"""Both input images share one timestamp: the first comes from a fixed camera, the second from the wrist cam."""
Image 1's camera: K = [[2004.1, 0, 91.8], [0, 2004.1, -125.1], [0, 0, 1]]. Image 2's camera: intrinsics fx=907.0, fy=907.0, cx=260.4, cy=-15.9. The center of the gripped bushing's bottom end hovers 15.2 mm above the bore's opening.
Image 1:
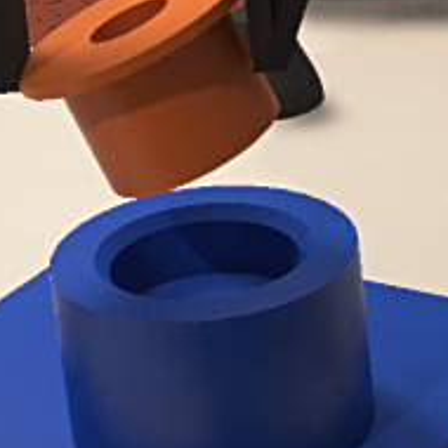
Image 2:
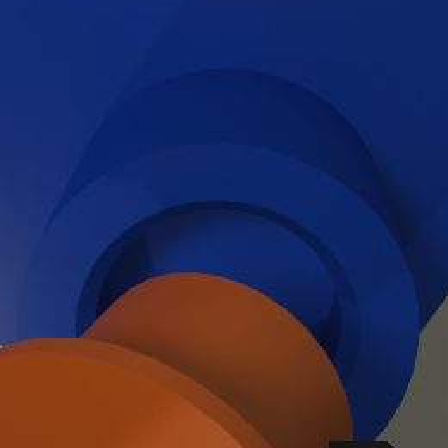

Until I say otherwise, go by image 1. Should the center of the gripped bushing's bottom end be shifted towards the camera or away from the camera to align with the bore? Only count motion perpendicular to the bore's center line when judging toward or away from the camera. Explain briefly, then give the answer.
Image 1: leading end at (194, 145), bore at (202, 248)
Image 2: leading end at (214, 405), bore at (218, 333)
Let g be the gap along the axis, d the offset away from image 1's camera, and s the offset to the right in image 1
s ≈ 0.6 mm
In image 1 it looks 14.7 mm out along the axis: 0.91 g + 0.42 d = 14.7
In image 2 it looks 6.4 mm out along the axis: 0.54 g - 0.83 d - 0.14 s = 6.4
Solving: g = 15.2 mm, d = 2.1 mm
So: Towards
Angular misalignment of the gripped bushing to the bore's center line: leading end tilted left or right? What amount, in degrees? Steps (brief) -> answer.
Leading end at (194, 145)
20 mm back along its center line: (132, 26)
If it were straight, that would be at (179, 14)
The difference has a component of 48.6 px left
At about 7.02 px/mm, that's 48.6 / 7.02 = 6.9 mm
Its back end leans asin(6.9 / 20) = 20° that way, so its leading end points right
So: 20° right
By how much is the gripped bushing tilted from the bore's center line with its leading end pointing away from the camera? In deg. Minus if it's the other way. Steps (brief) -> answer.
If it were straight, the gripped bushing would be seen about 68° from end-on
It's seen about 71° from end-on
Its back end leans 71 - 68 = 3° away from the camera, so its leading end points towards the camera
So: -3
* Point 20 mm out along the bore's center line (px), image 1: (187, 120)
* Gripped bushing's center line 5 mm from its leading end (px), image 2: (192, 439)
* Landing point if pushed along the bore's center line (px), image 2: (221, 316)
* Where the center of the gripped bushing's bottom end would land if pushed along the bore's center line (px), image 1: (205, 242)
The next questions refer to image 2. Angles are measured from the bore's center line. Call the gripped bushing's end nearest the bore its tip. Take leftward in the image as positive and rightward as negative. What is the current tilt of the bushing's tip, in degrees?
-20°
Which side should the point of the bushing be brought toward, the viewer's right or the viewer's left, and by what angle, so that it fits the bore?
The viewer's left, 20°
